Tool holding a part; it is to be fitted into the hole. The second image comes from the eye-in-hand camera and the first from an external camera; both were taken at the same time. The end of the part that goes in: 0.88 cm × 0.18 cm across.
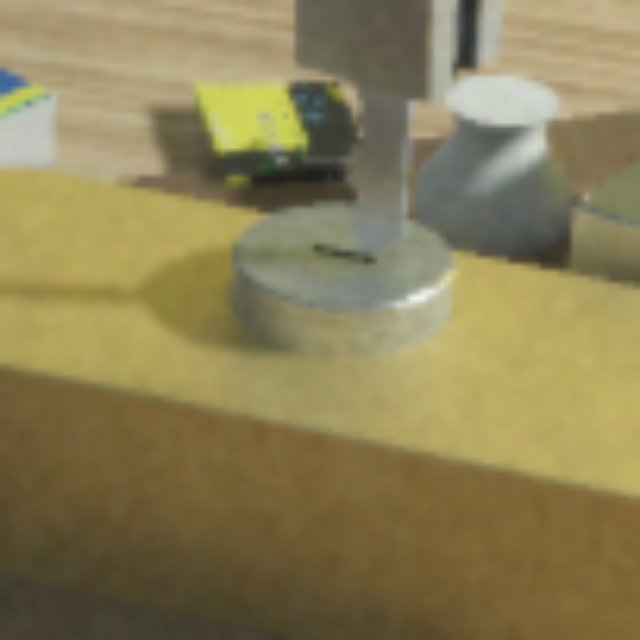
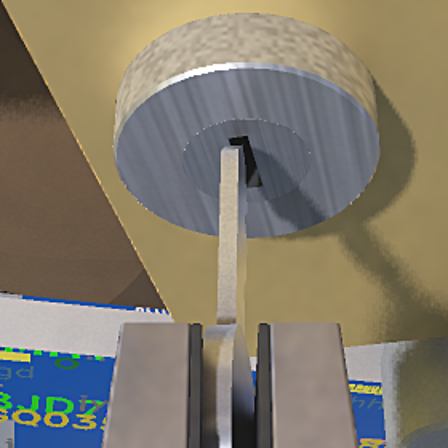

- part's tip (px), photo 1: [371, 248]
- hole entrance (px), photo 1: [343, 254]
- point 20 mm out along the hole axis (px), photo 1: [354, 122]
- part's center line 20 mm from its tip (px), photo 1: [380, 114]
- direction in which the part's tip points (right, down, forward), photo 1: [-0.08, 0.95, 0.30]
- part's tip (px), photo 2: [235, 153]
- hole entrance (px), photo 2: [246, 162]
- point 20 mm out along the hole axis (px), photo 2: [246, 312]
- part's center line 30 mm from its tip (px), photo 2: [231, 399]
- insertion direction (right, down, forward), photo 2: [0.00, -0.88, 0.47]
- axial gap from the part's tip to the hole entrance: 1.6 mm
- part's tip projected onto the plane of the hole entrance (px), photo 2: [235, 142]
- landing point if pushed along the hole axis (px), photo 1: [370, 258]
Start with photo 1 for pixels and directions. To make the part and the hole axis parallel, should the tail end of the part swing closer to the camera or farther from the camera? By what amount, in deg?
closer, 1.2 deg
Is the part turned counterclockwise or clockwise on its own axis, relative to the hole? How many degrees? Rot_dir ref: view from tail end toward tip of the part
clockwise, 5.3 deg
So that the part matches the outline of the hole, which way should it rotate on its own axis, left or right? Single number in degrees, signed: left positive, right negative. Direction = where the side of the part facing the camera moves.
-5.3
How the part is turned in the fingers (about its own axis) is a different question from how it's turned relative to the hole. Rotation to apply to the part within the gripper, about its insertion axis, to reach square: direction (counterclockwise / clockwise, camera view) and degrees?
clockwise, 7.4°
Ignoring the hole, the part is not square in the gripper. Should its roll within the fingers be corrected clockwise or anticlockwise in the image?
Clockwise
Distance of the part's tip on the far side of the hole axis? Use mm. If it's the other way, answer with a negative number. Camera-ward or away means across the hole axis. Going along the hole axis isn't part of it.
-0.5
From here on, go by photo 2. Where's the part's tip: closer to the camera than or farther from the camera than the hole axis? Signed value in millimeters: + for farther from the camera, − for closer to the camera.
-3.5
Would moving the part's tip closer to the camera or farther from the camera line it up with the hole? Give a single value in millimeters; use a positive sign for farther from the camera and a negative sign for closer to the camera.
3.5
